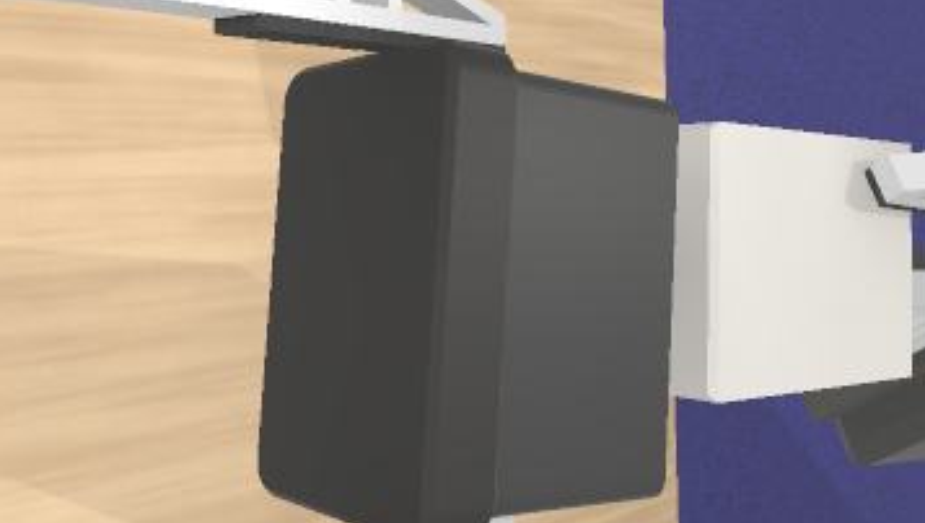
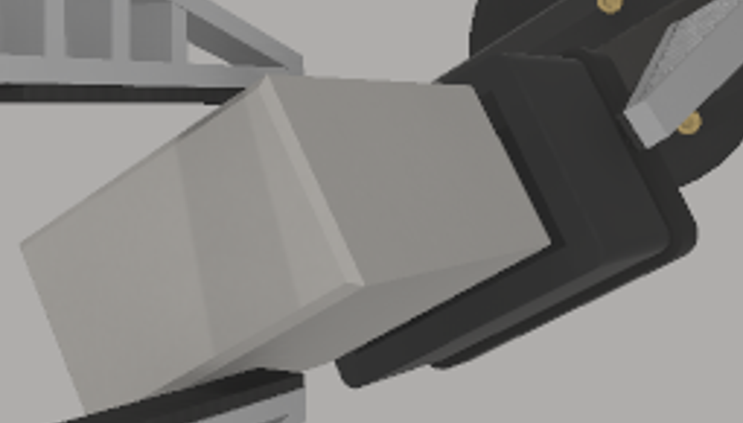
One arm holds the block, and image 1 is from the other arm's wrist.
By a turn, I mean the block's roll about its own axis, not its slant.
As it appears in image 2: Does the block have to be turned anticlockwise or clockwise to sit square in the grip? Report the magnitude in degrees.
clockwise, 29°
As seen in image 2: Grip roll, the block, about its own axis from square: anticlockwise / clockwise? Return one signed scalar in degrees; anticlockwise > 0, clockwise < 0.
29
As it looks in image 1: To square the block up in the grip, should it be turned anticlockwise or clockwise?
anticlockwise
